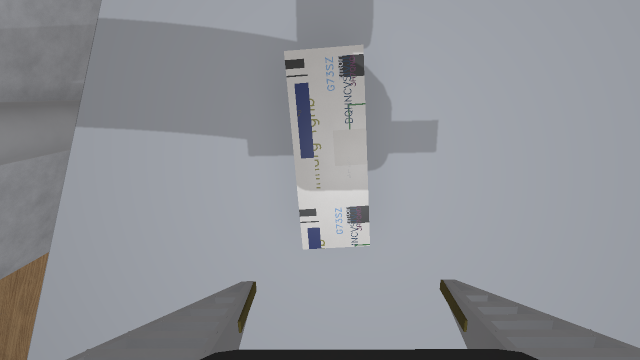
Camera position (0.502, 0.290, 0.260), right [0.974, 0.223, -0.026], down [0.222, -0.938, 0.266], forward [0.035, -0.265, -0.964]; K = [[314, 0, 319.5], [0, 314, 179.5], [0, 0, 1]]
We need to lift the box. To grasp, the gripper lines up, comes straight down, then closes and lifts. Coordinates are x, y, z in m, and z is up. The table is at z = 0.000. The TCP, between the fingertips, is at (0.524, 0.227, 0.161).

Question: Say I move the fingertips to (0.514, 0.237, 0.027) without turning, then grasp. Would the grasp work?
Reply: Yes.

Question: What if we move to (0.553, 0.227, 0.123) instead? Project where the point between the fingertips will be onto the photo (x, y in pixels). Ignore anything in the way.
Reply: (401, 251)

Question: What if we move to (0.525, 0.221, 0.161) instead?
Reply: (347, 300)

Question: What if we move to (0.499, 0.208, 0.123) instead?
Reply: (284, 261)

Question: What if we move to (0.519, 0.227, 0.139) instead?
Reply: (332, 251)

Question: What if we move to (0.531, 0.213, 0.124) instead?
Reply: (350, 266)

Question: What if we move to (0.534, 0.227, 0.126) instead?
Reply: (364, 246)
